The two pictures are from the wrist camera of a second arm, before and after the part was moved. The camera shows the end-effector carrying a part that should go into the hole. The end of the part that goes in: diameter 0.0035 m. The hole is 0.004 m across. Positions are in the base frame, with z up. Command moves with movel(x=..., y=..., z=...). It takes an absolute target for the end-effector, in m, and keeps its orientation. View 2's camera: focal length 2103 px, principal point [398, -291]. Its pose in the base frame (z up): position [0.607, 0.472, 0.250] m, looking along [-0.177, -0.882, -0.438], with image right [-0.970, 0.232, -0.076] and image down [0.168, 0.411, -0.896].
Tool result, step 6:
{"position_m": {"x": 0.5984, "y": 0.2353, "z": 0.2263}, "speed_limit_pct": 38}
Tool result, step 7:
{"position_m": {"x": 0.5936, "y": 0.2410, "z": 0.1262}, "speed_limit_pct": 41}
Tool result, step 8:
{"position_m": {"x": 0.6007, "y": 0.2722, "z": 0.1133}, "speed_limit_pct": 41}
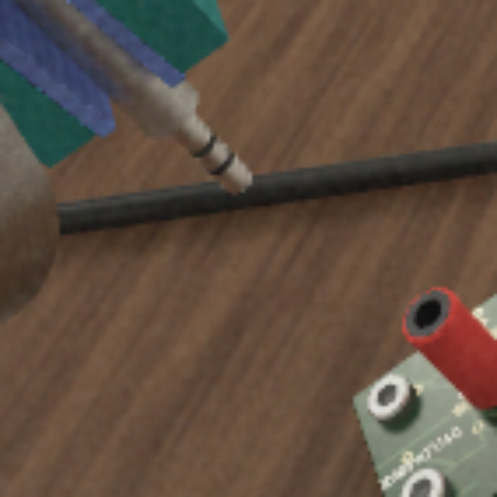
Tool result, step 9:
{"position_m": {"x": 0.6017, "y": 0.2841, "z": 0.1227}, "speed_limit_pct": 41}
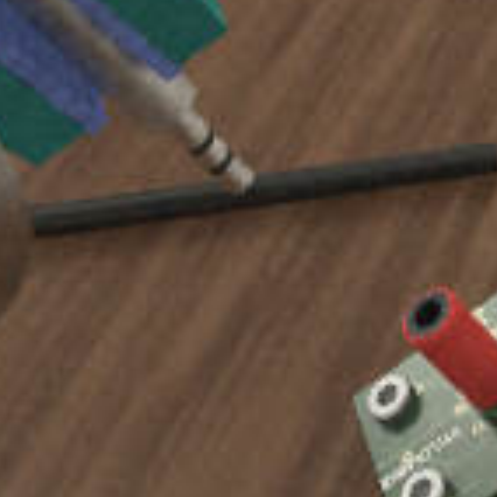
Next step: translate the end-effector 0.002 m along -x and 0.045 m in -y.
movel(x=0.5997, y=0.2391, z=0.1227)

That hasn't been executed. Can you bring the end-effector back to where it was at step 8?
movel(x=0.6007, y=0.2722, z=0.1133)

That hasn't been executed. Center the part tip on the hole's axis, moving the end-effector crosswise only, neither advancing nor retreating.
movel(x=0.5995, y=0.2759, z=0.1240)
